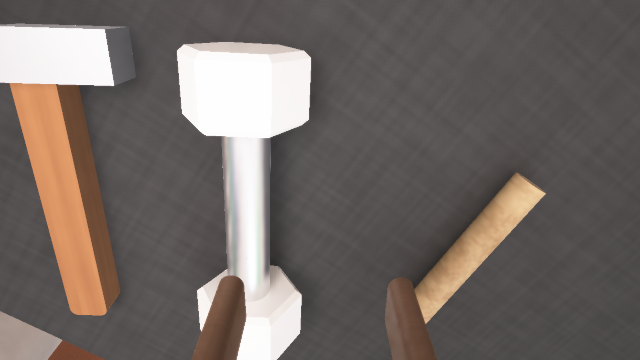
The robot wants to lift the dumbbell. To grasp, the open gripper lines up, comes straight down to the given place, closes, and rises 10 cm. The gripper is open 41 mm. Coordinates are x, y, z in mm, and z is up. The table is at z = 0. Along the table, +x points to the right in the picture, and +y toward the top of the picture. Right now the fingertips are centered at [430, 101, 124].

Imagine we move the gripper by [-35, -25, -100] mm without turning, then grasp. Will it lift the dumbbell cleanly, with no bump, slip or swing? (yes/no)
yes

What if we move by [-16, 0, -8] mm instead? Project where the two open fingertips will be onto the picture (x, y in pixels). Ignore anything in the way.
[199, 281] and [331, 282]
